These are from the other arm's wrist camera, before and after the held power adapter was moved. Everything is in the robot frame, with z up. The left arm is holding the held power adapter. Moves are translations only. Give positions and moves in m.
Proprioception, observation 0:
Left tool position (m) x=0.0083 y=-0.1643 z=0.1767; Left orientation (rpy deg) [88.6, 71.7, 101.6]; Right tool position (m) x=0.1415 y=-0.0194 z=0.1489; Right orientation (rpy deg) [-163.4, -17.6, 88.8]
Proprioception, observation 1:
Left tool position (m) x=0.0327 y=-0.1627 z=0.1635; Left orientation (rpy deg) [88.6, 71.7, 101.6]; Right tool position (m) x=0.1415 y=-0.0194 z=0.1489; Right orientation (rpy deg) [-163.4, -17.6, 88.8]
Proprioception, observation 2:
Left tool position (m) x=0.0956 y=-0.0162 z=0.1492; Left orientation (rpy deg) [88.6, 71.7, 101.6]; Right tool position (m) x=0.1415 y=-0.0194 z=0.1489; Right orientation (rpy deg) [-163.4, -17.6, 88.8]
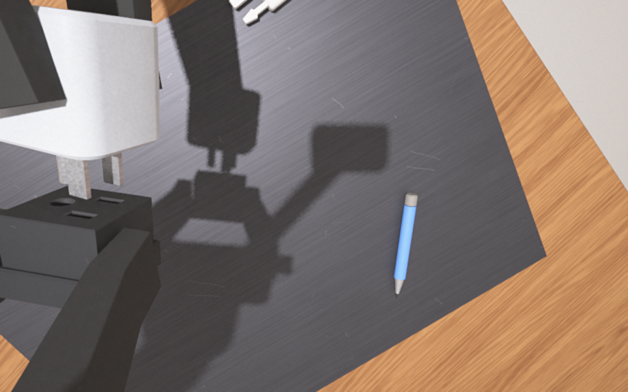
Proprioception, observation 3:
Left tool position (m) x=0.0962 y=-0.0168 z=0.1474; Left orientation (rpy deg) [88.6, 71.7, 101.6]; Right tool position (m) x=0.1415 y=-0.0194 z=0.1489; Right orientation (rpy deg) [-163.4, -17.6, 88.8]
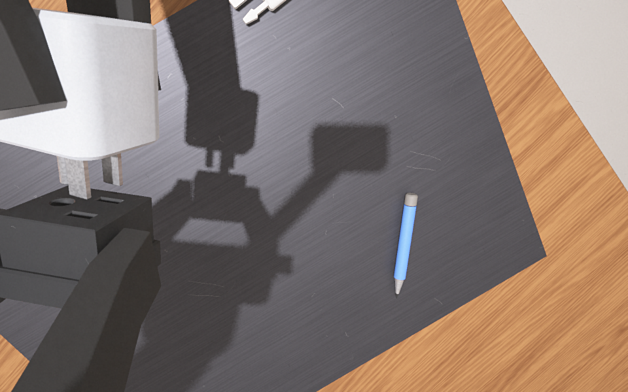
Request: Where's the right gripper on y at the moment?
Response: -0.0194
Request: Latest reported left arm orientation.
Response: [88.6, 71.7, 101.6]
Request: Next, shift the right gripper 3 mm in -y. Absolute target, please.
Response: x=0.1415 y=-0.0224 z=0.1489
